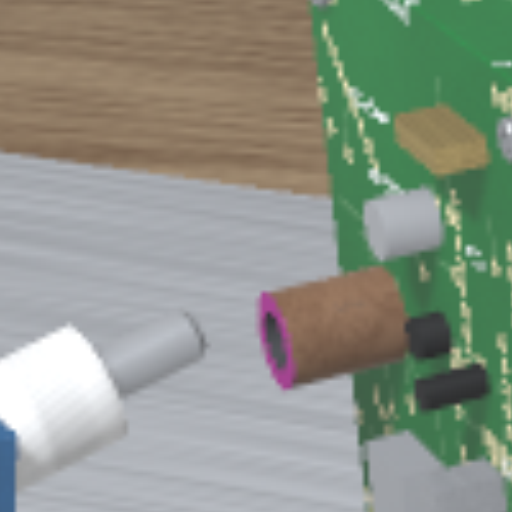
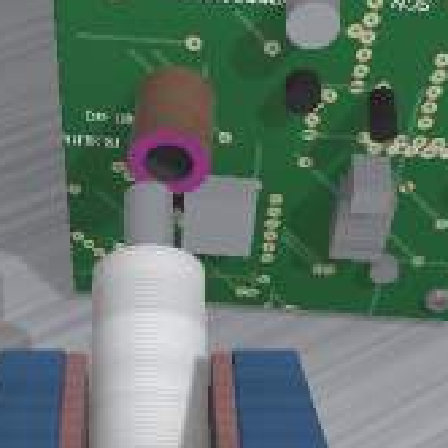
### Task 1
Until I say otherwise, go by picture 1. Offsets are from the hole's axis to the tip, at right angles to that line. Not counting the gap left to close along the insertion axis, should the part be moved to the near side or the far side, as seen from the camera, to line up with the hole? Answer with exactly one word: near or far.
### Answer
near
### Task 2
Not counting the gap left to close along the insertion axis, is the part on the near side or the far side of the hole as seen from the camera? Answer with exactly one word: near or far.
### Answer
far
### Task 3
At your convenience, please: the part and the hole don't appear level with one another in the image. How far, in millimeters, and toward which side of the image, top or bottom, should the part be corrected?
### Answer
Toward the bottom, 3 mm
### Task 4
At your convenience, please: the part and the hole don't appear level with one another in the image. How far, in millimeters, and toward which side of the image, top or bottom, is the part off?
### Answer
Toward the top, 3 mm
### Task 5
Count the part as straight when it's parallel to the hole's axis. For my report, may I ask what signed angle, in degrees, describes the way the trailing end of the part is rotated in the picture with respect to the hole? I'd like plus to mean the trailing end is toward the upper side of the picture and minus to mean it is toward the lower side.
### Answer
-13°
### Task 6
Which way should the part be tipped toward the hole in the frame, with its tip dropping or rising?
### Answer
dropping
